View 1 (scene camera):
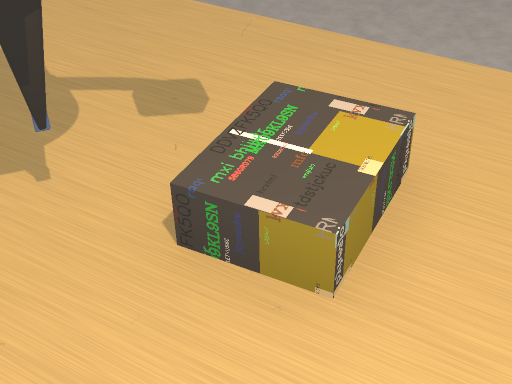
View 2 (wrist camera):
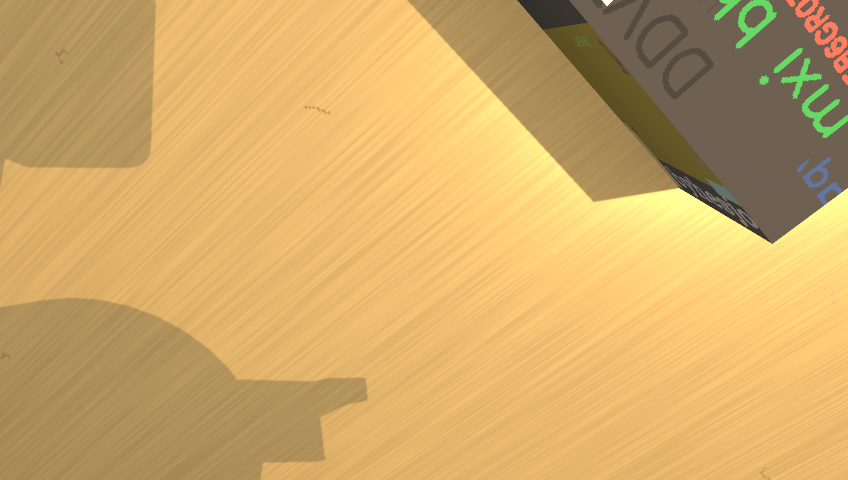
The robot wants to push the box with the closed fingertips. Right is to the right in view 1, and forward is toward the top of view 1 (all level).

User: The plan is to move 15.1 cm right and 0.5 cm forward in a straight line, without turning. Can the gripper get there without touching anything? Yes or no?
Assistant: Yes
